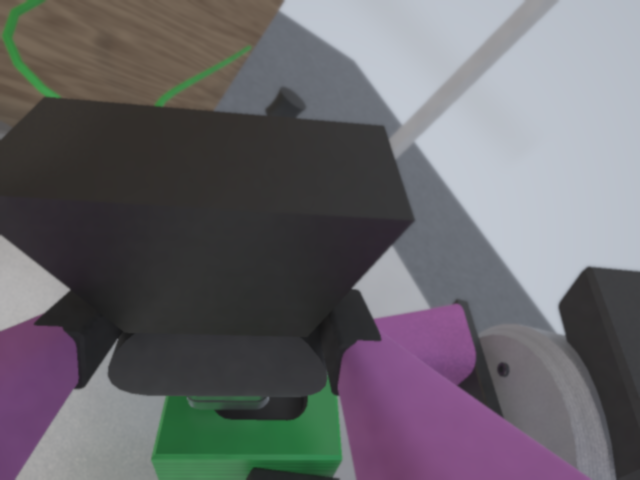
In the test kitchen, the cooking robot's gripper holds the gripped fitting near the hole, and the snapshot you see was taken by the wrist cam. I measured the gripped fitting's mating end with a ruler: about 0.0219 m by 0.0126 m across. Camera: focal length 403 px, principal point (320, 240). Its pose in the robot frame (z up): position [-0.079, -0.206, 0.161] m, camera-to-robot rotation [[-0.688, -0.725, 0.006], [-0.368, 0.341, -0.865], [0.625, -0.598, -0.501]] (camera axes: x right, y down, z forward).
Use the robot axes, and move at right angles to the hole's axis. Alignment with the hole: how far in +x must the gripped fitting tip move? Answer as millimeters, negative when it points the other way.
-6
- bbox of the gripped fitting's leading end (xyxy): [187, 367, 268, 409]
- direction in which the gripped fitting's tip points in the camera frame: [-0.12, 0.72, 0.69]

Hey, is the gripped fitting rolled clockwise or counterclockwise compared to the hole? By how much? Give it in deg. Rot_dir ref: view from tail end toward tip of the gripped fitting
0 degrees
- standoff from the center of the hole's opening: 2 mm

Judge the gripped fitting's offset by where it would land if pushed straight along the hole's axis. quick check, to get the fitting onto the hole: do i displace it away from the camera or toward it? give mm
away from the camera, 1 mm

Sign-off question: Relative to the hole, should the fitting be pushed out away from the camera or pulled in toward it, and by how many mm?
Out away from the camera, 1 mm
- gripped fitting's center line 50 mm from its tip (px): (220, 268)

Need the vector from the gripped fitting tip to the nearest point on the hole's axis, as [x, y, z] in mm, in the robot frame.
[-5.9, -4.7, 4.3]
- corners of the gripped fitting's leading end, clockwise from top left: (195, 367), (268, 369), (266, 409), (187, 409)
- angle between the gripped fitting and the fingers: 64 degrees
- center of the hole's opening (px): (261, 389)

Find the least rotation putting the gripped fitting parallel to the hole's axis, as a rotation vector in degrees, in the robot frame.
[1, -2, 0]
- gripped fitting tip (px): (230, 388)

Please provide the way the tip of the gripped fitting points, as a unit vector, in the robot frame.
[-0.44, -0.31, -0.85]
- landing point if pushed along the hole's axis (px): (230, 391)
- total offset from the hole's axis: 9 mm
